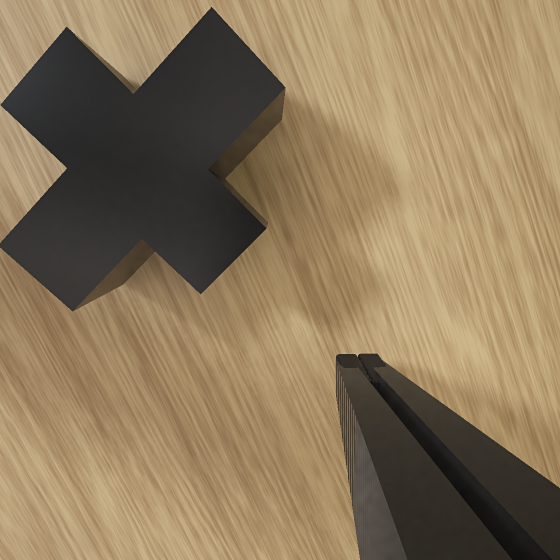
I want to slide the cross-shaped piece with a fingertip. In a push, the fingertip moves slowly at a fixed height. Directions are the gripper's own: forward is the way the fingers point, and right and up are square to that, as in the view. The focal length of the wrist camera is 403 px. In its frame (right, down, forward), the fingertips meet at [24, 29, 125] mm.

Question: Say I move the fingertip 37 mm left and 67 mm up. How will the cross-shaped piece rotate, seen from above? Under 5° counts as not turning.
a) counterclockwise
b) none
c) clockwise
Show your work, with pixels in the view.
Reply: The push goes from [356, 372] to [227, 151].
In the view, it goes mostly up.
The center of mass is at [158, 174].
The push's line passes right of the center of mass.
Pushing up, right of the center of mass, turns it counterclockwise.
Answer: a

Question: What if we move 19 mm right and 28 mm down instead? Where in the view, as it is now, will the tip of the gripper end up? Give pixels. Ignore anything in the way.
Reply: [413, 453]
